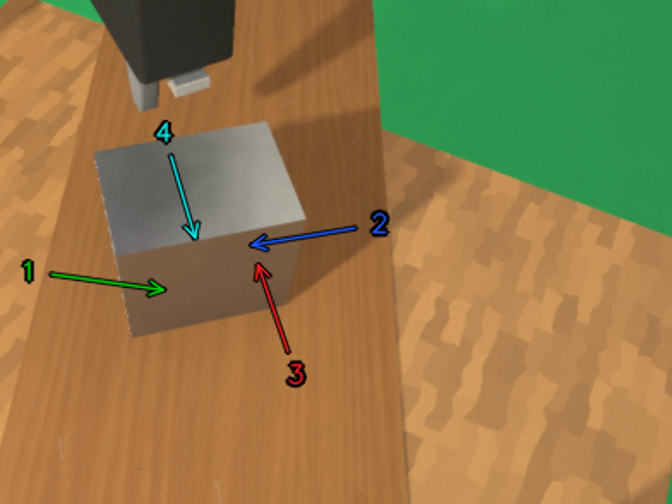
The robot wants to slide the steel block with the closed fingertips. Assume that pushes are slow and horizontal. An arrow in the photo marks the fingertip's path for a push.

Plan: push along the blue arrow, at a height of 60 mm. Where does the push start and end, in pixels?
From (355, 228) to (252, 245)

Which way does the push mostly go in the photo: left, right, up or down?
left

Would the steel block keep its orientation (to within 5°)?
No.
